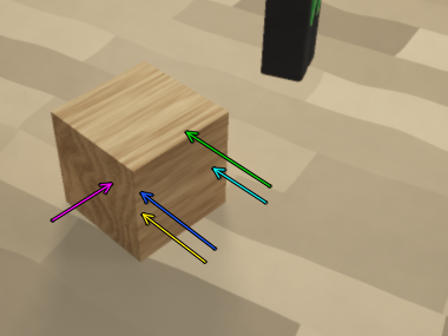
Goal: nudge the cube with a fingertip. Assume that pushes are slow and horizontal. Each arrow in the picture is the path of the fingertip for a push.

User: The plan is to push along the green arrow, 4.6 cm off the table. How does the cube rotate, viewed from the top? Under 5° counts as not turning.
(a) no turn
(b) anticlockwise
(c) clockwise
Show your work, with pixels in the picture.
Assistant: The push goes from [270, 186] to [186, 132].
In the picture, it goes mostly left.
The center of mass is at [142, 159]. Projected to the push's height, it's at [140, 125].
The push's line passes above the center of mass.
Pushing left, above the center of mass, turns it counterclockwise.
Answer: b
